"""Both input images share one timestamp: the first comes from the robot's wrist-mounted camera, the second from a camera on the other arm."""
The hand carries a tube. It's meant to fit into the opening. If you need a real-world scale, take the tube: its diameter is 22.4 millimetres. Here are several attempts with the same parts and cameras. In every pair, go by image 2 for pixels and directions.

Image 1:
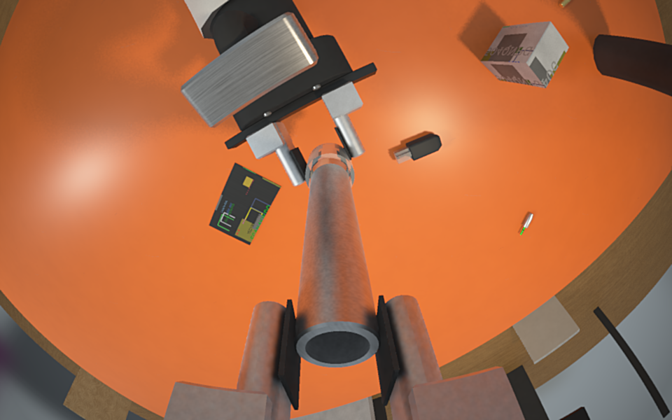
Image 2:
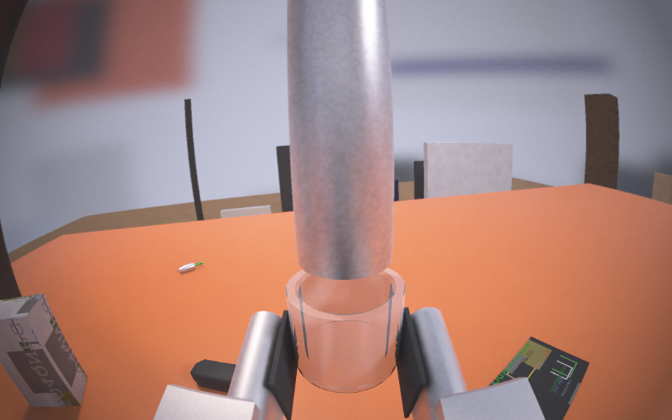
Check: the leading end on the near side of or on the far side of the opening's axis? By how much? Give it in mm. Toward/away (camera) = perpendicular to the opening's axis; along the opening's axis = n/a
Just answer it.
0 mm
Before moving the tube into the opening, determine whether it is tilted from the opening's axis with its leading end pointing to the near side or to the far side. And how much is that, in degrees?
0.0 deg
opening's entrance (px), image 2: (345, 284)

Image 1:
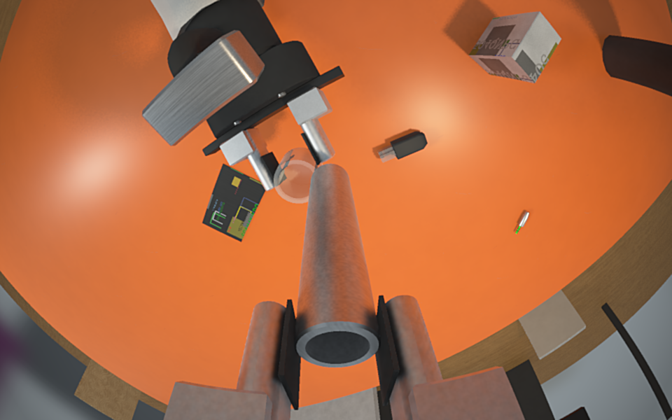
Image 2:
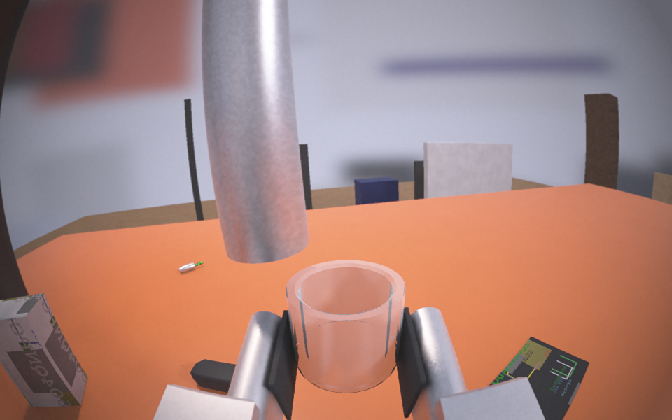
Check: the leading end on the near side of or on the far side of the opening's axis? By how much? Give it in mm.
far side, 9 mm
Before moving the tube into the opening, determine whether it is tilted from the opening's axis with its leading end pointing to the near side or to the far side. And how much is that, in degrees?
far side, 0.4 deg
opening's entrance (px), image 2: (345, 284)

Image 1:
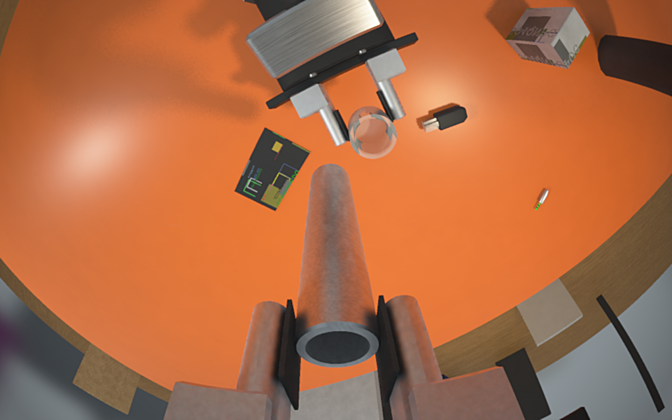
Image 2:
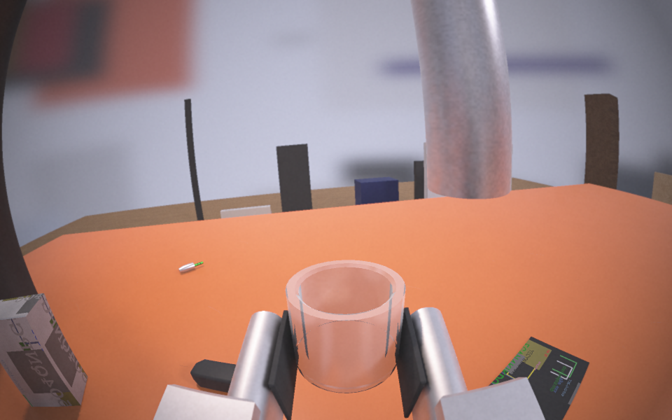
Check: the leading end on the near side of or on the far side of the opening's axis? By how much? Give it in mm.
far side, 14 mm
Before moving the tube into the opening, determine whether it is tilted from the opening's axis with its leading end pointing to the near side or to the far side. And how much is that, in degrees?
far side, 4.5 deg
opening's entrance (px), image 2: (345, 284)
